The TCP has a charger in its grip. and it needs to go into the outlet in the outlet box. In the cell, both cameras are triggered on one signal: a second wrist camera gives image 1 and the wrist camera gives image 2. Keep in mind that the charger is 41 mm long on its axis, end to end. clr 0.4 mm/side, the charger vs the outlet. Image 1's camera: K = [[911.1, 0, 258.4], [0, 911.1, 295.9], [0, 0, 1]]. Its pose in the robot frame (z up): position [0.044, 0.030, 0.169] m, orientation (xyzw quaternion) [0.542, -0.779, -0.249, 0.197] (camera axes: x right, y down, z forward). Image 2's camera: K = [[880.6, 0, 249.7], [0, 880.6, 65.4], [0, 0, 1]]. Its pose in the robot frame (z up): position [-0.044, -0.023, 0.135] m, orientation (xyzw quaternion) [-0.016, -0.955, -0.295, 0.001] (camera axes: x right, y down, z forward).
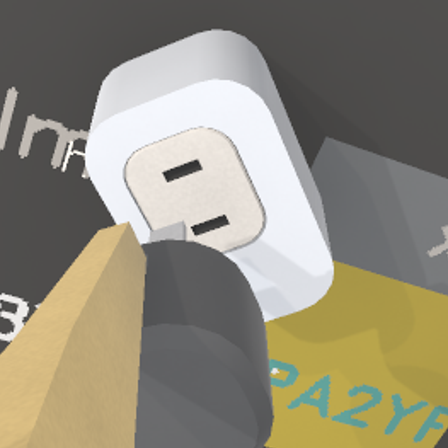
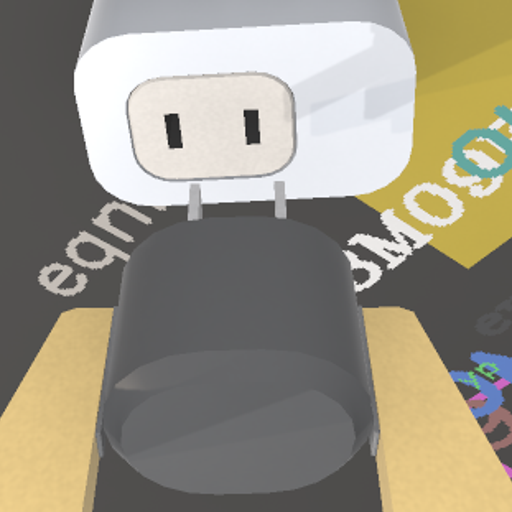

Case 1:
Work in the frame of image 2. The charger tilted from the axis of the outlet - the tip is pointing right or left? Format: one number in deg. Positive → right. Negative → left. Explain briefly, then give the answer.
Tip at (237, 196)
30 mm back along its center line: (238, 358)
If it were straight, that would be at (237, 361)
The difference has a component of 0.2 px right
At about 8.02 px/mm, that's 0.2 / 8.02 = 0.0 mm
Its rear end leans asin(0.0 / 30) = 0° that way
Final answer: 0
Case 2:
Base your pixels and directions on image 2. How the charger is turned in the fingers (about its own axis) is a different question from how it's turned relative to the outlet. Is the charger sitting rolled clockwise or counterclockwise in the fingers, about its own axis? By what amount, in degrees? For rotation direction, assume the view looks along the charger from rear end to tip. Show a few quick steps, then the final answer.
Across its tip, its midline runs from (191, 197) to (284, 194)
Square in the fingers, that would run from (191, 196) to (284, 196)
So it's rolled about 2° counterclockwise
Final answer: 2° counterclockwise
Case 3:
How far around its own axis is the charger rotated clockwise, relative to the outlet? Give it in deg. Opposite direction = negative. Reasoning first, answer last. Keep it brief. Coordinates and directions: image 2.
Across its tip, its midline runs from (191, 197) to (284, 194)
Matched to the outlet, that would run from (191, 198) to (284, 193)
So it's rolled about 2° clockwise
Final answer: 2
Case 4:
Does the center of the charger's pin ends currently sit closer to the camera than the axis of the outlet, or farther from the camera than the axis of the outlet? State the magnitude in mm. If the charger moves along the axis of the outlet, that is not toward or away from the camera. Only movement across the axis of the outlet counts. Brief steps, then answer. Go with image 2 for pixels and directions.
Image 2: tip at (237, 196), outlet at (212, 129)
Image 1: tip at (182, 256), outlet at (196, 198)
Let g be the gap along the axis, d the offset away from image 2's camera, and s the offset to the right in image 2
s ≈ 4.1 mm
In image 2 it looks 10.1 mm out along the axis: 0.62 g + 0.78 d - 0.02 s = 10.1
In image 1 it looks -2.2 mm across the axis (right is positive): -0.94 d + 0.35 s = -2.2
Solving: g = 11.6 mm, d = 3.9 mm
Final answer: 3.9 mm farther
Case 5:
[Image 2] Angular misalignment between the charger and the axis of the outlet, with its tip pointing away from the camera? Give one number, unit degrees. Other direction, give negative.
1
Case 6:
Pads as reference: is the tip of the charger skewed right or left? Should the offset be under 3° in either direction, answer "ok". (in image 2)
ok
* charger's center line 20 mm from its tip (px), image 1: (180, 326)
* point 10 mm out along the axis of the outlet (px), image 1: (195, 227)
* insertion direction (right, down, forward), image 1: [-0.04, -0.60, 0.80]
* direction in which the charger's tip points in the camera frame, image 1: [-0.05, -0.60, 0.80]
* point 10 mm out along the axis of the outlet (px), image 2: (211, 170)
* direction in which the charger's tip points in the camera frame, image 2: [-0.01, -0.55, 0.83]
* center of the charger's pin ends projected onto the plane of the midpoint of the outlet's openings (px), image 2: (238, 148)
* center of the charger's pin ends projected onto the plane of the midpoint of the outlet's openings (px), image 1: (184, 222)
